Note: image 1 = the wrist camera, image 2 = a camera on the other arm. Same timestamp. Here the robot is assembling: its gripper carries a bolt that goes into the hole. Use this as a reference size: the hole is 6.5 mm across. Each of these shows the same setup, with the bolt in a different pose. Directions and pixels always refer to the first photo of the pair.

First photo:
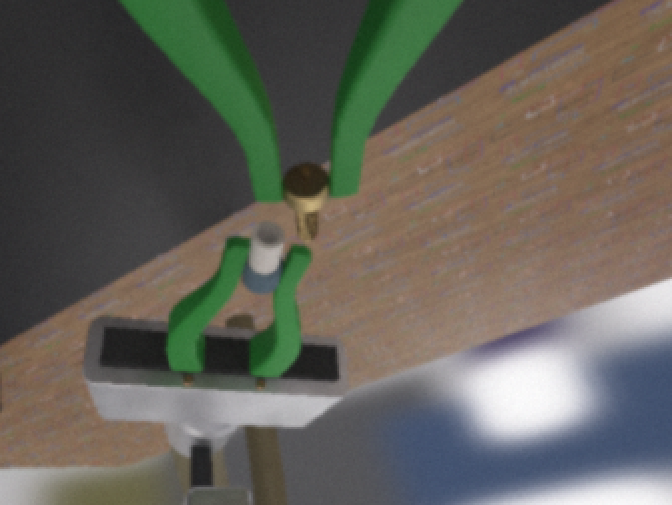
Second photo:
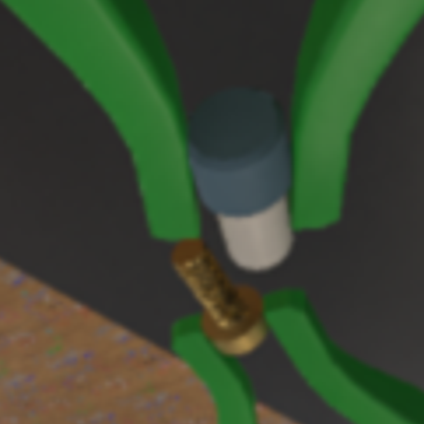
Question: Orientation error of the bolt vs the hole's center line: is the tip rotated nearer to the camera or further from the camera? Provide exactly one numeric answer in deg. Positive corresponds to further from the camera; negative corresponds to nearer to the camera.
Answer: 8.5

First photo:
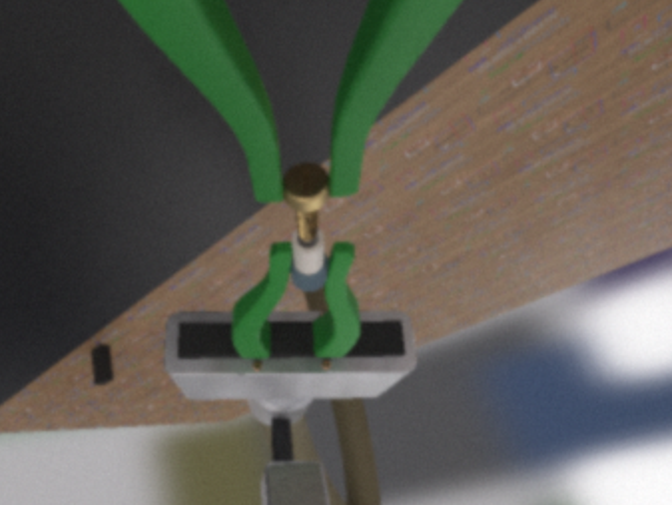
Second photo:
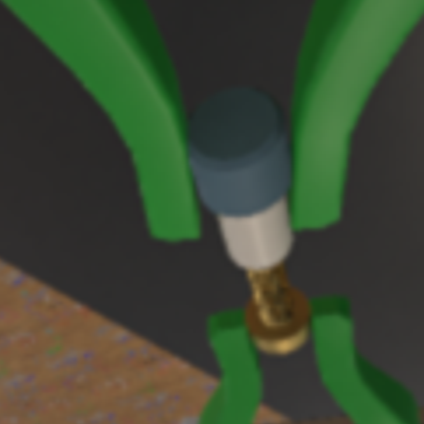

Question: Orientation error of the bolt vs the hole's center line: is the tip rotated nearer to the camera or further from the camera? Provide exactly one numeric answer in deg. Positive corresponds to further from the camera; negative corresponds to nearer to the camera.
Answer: 0.0

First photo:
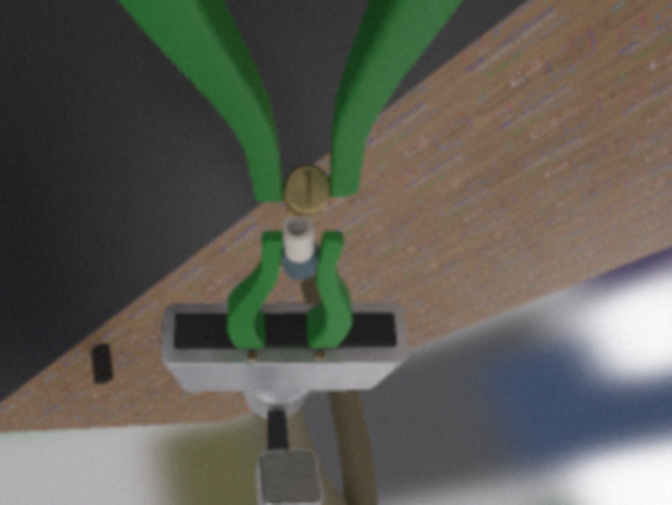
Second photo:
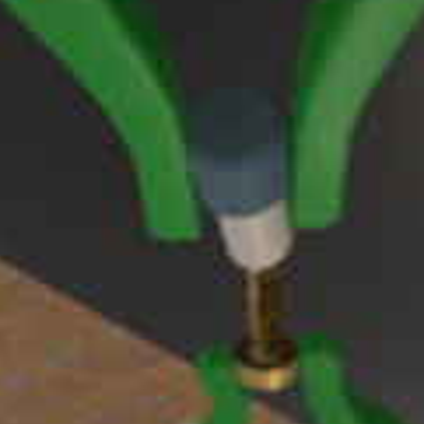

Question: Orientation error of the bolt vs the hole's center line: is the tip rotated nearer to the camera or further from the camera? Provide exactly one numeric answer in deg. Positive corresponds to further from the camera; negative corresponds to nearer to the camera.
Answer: 24.7

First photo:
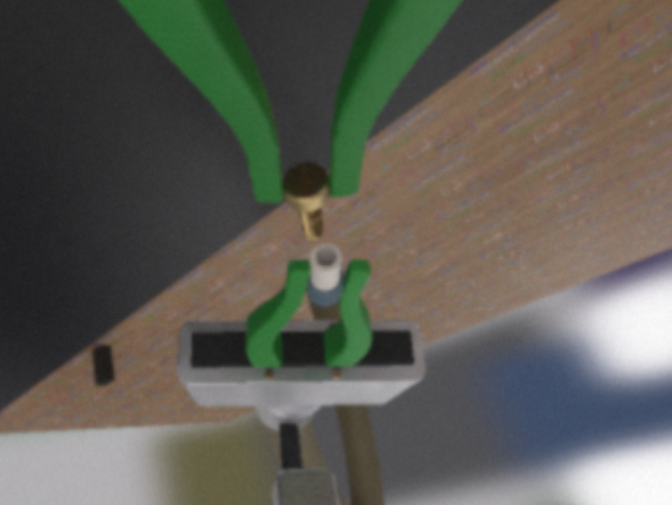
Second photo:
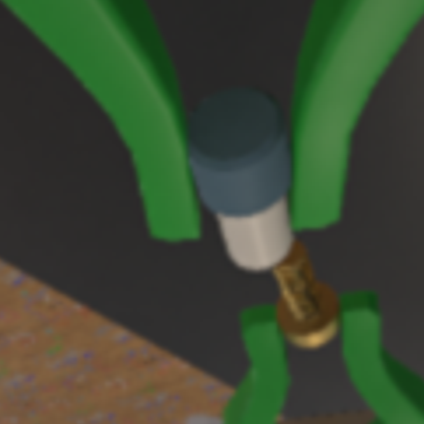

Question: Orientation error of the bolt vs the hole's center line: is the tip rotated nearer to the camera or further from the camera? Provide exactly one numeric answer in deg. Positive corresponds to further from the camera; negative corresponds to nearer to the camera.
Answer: 0.6

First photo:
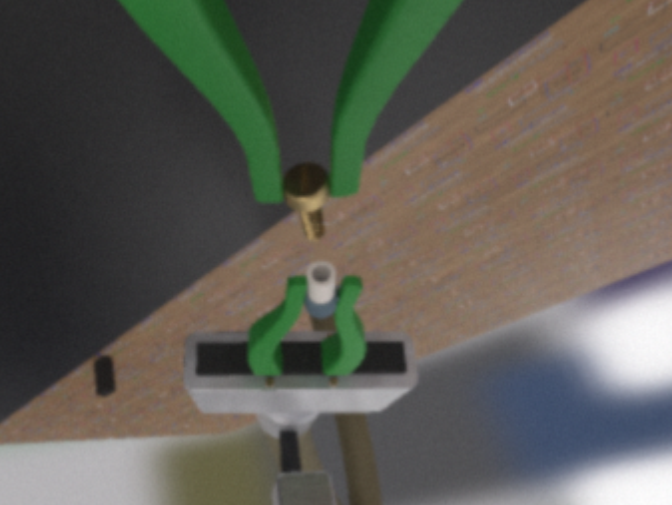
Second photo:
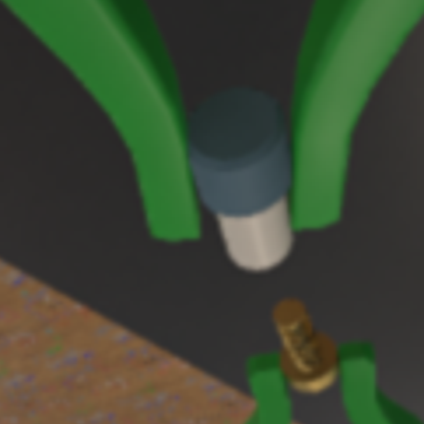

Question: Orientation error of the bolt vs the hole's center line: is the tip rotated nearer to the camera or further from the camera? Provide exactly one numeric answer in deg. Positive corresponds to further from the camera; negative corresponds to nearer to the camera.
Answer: 0.7

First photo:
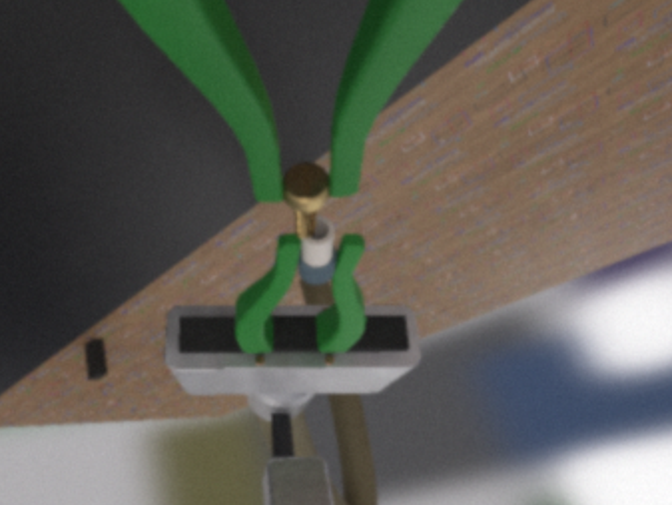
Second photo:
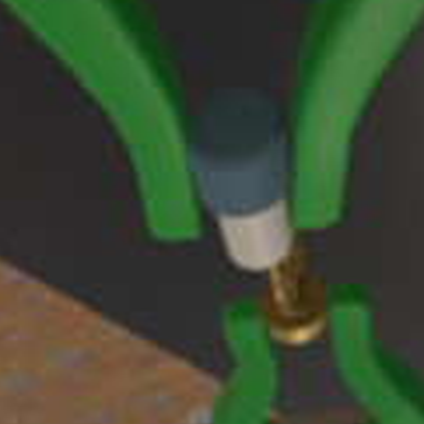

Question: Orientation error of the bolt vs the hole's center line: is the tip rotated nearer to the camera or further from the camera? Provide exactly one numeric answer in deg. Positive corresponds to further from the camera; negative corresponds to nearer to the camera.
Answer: 1.1
